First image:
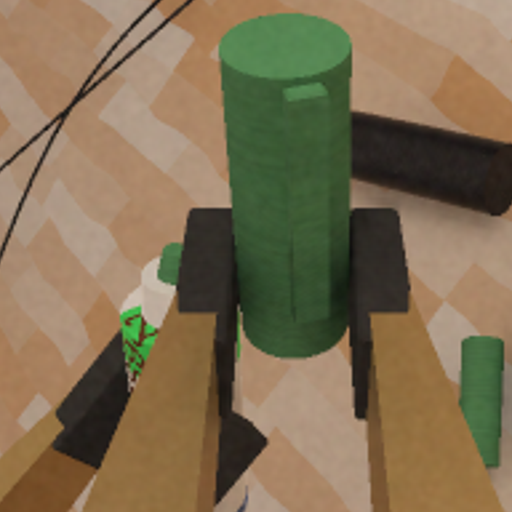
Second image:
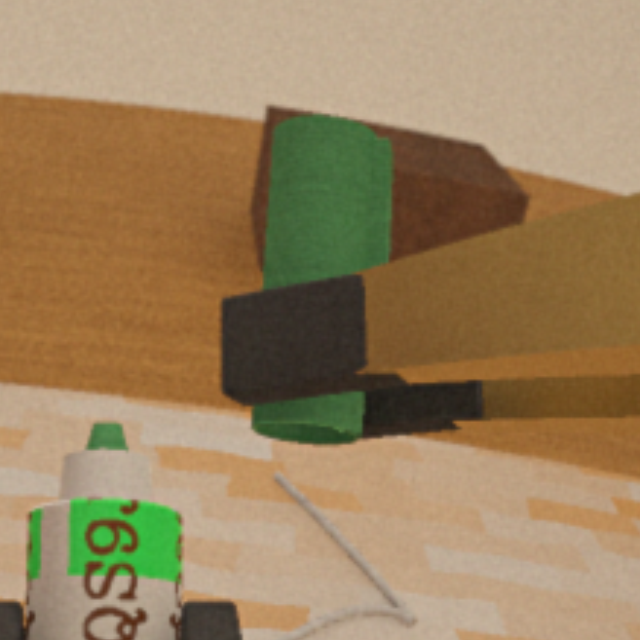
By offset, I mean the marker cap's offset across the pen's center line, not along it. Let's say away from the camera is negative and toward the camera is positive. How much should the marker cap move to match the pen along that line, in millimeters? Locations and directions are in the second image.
+8 mm
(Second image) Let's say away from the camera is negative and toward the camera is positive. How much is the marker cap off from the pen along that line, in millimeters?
-8 mm
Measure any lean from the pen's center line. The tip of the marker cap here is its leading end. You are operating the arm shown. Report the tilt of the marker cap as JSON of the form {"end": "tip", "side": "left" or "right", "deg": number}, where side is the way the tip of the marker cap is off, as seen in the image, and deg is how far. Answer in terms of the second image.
{"end": "tip", "side": "left", "deg": 5}
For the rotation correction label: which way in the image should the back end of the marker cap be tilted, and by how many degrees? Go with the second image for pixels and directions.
Left, 5°
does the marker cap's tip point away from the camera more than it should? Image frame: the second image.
yes
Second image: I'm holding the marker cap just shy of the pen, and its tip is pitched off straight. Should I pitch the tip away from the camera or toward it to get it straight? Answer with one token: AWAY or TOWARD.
TOWARD
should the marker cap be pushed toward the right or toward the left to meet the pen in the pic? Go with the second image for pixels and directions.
toward the left
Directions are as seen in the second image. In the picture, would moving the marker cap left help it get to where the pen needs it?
Yes
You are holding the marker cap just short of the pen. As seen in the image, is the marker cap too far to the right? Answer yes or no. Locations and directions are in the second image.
Yes
